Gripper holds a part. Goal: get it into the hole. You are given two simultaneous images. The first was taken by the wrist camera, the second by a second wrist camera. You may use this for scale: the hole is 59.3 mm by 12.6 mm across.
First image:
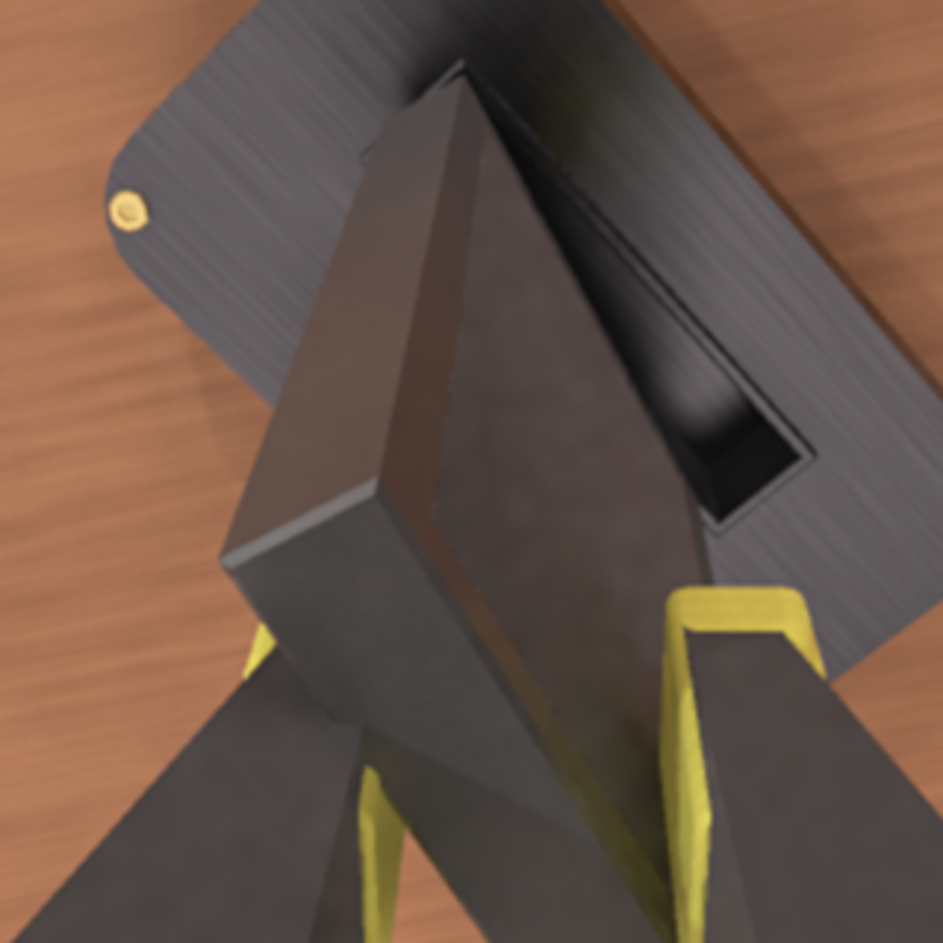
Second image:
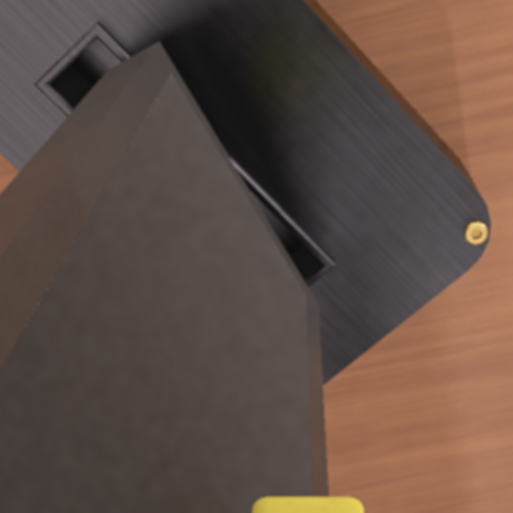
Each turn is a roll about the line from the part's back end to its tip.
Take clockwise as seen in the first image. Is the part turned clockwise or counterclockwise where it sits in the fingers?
Counterclockwise
